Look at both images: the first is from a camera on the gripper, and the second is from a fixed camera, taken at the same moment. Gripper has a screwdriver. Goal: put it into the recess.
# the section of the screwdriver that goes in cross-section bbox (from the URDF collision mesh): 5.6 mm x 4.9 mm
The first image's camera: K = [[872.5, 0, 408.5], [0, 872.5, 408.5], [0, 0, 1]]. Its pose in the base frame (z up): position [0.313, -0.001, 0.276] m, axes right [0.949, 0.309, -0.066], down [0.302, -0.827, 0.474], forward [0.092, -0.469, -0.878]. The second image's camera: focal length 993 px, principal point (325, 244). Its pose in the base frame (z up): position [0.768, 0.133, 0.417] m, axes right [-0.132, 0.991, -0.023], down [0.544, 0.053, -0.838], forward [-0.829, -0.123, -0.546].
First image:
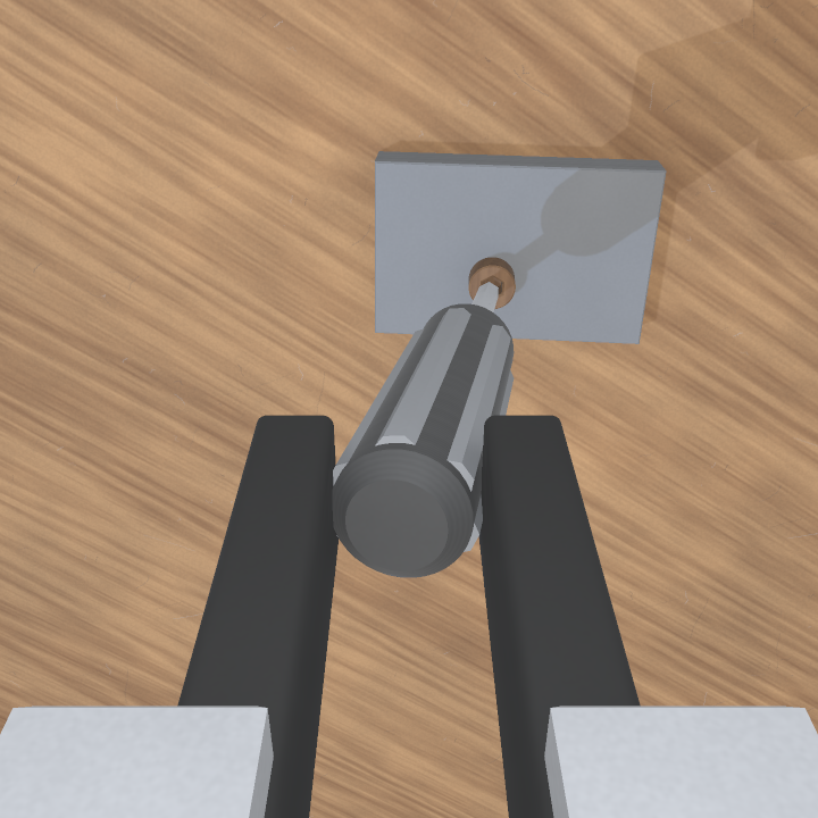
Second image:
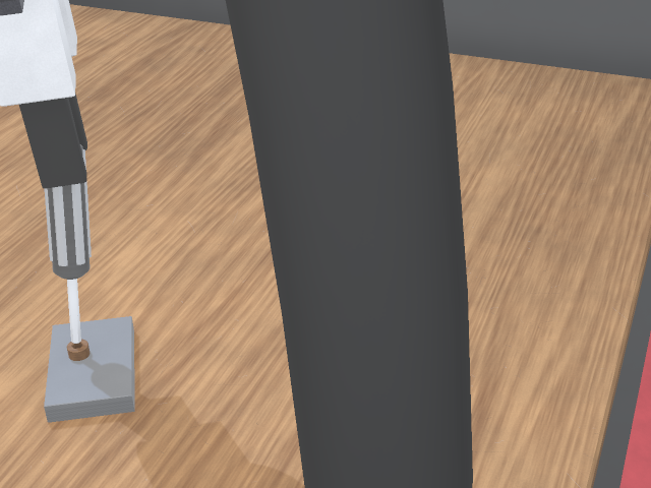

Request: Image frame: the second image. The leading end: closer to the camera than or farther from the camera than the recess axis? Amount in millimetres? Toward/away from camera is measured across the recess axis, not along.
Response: Farther, 0.9 mm
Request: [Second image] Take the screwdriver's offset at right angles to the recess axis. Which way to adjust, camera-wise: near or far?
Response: Near.
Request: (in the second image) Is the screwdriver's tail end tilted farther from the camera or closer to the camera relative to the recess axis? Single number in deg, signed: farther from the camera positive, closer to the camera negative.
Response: 6.2
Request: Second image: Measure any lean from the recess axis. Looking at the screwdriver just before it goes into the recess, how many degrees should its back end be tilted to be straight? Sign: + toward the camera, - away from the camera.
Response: +6.2°
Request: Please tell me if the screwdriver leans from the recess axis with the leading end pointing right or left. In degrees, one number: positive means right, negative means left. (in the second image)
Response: -6.3
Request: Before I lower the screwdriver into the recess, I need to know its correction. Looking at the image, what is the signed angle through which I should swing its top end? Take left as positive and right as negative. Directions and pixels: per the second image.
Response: 6.3°
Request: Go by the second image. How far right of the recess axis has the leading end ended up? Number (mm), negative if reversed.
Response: -0.2
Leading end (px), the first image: (488, 292)
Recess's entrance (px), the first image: (492, 288)
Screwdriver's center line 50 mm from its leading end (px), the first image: (464, 354)
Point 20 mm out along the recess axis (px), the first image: (493, 317)
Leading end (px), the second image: (76, 341)
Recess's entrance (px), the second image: (77, 345)
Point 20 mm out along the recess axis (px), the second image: (71, 317)
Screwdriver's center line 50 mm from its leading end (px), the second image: (71, 263)
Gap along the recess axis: 2.0 mm
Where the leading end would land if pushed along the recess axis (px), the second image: (76, 344)
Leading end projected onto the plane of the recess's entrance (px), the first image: (488, 289)
